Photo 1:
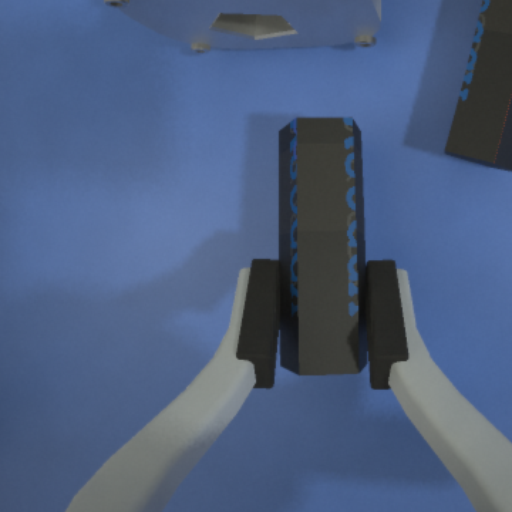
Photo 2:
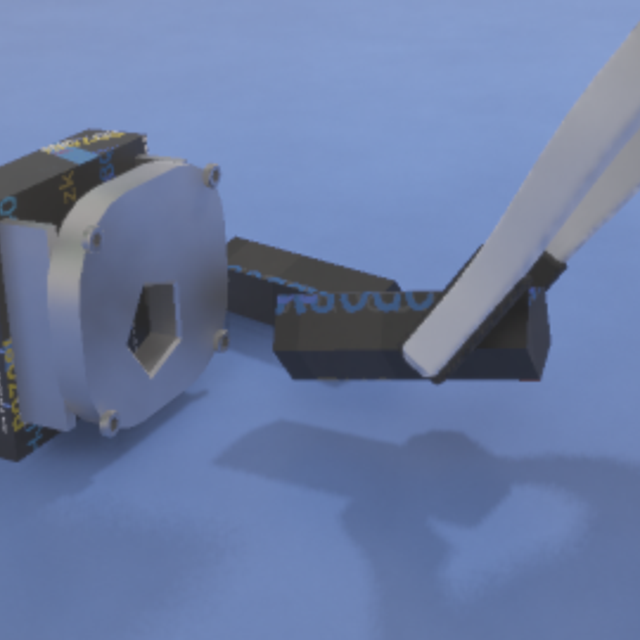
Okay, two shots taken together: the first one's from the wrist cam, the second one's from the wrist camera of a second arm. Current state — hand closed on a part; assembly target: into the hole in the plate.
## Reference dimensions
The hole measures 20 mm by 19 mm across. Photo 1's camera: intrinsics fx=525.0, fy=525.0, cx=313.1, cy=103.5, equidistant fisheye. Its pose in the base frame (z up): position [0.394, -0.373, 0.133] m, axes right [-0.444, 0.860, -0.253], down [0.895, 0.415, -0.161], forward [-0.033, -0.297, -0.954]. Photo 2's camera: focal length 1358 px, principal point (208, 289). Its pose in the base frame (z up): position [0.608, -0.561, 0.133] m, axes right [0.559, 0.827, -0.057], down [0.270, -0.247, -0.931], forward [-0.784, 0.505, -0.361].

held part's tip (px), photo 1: (321, 127)
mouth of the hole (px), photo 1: (252, 26)
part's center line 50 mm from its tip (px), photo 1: (325, 355)
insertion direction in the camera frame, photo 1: [0.04, -0.99, 0.16]
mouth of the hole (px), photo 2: (156, 325)
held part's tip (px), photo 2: (291, 333)
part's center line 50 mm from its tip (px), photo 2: (525, 329)
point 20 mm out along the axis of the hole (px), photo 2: (239, 340)
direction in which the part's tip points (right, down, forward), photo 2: [-0.88, 0.03, 0.47]
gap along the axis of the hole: 23.0 mm
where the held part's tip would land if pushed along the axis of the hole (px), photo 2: (198, 316)
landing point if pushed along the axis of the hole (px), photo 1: (324, 29)

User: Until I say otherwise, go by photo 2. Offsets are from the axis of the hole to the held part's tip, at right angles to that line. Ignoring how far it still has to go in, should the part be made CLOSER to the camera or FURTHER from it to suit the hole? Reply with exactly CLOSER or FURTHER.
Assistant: CLOSER

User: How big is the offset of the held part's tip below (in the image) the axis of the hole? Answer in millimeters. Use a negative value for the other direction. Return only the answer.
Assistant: -3.4

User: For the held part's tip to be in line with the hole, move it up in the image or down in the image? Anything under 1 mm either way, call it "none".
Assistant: down

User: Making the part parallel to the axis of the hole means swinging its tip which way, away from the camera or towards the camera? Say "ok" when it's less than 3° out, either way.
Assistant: ok

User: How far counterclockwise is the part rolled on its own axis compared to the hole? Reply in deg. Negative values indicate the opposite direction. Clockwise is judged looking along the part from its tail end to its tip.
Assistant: -0.6
